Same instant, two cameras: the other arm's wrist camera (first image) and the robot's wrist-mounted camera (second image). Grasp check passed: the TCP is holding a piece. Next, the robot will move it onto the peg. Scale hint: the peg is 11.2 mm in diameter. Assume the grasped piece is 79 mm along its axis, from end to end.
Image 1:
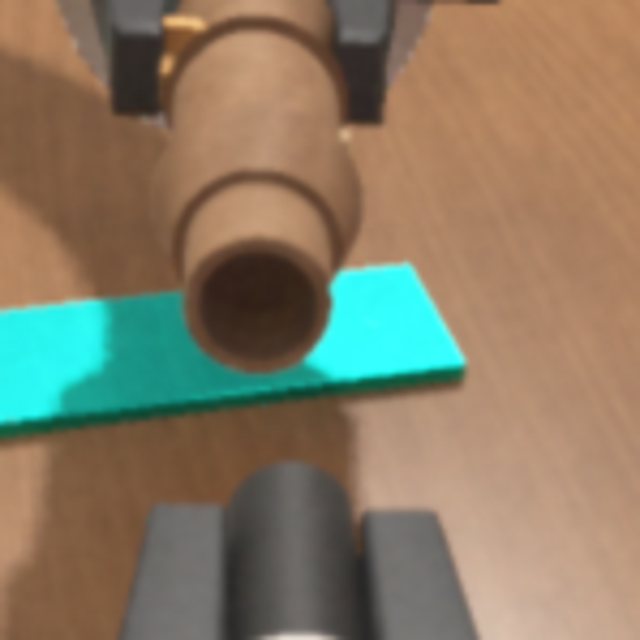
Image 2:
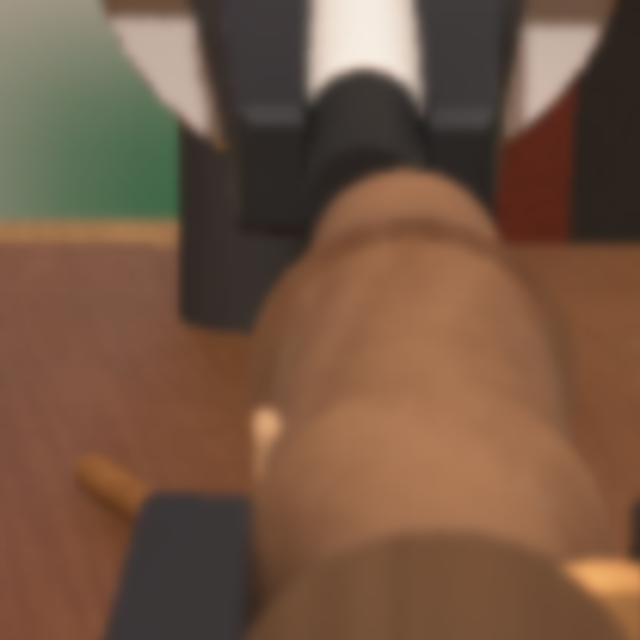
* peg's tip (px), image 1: (289,517)
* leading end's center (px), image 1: (258,307)
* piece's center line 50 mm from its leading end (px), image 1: (256,129)
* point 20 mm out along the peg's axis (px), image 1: (285,409)
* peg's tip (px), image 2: (367,207)
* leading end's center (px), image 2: (405,264)
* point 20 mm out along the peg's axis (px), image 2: (369,278)
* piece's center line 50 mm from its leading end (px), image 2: (422,513)
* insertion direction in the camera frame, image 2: [-0.07, -0.44, 0.90]
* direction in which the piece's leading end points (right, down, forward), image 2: [-0.07, -0.44, 0.90]
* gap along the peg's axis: 31.9 mm
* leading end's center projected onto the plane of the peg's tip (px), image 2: (397,152)
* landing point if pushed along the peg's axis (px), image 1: (260,465)
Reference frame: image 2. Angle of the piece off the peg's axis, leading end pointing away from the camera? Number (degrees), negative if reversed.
0
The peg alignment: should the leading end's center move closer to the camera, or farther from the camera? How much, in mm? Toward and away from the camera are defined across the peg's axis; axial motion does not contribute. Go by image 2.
farther, 5.0 mm
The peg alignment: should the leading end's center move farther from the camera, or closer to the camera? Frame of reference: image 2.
farther
